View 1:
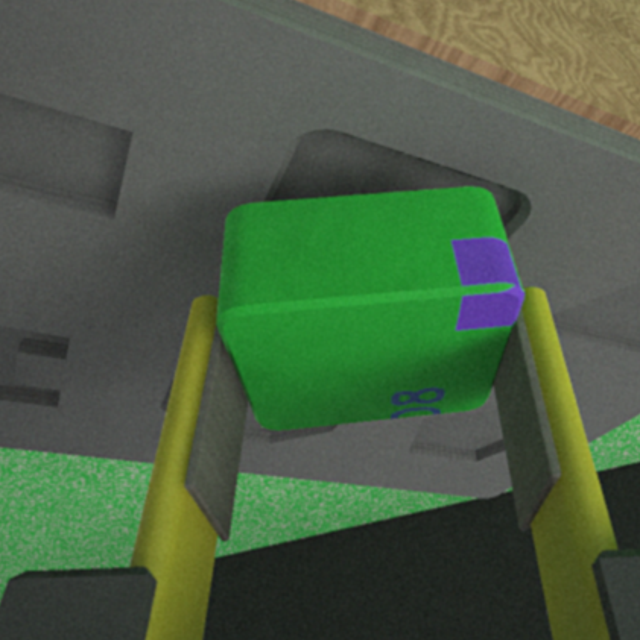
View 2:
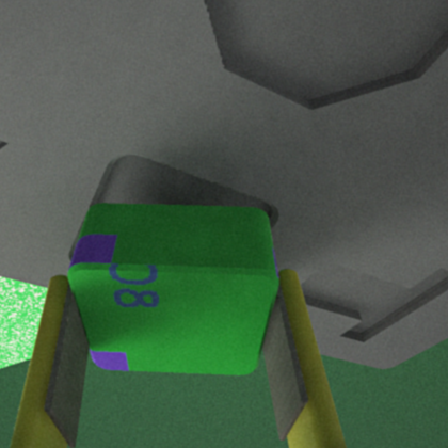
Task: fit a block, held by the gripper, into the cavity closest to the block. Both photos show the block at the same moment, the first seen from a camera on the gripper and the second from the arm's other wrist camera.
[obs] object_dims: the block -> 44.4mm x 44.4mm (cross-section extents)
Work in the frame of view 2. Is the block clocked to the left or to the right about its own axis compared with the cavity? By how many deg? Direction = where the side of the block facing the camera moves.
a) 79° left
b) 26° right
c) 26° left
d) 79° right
c

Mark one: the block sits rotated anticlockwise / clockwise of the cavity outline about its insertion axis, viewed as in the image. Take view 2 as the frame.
anticlockwise

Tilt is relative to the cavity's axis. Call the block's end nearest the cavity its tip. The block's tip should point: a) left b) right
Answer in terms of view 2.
a

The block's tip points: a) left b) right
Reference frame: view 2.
b

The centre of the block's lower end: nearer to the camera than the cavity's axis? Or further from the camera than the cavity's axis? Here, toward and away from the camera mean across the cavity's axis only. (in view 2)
further

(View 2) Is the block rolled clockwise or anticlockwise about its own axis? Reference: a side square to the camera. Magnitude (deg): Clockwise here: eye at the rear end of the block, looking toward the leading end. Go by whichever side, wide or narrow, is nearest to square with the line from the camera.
3° anticlockwise

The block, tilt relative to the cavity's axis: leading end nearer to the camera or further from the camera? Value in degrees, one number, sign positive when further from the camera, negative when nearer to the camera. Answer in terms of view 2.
2

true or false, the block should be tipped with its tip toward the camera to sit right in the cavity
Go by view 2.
true

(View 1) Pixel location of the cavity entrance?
[375, 245]

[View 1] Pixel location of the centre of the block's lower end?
[363, 270]

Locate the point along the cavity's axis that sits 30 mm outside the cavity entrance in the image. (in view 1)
[383, 384]

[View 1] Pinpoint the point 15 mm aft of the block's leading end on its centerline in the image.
[371, 341]

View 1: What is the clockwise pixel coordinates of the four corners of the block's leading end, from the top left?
[228, 204], [490, 184], [461, 318], [266, 335]

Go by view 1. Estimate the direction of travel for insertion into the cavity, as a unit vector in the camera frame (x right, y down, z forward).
[-0.05, -0.72, 0.69]

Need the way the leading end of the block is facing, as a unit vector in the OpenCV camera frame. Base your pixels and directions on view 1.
[-0.11, -0.75, 0.66]

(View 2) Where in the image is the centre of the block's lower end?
[177, 263]

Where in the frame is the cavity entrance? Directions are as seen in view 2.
[168, 238]

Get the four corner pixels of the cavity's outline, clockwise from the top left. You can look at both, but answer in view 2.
[119, 152], [281, 211], [202, 298], [69, 263]

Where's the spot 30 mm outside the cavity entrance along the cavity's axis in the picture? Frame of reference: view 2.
[167, 335]

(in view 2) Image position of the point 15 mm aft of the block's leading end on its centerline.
[174, 309]

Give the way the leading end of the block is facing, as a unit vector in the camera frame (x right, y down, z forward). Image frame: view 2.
[0.04, -0.67, 0.74]

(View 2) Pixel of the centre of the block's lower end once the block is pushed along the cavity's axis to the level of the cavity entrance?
[177, 242]

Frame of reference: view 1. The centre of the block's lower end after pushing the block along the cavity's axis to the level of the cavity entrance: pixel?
[362, 240]

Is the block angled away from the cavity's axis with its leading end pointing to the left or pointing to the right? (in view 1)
left
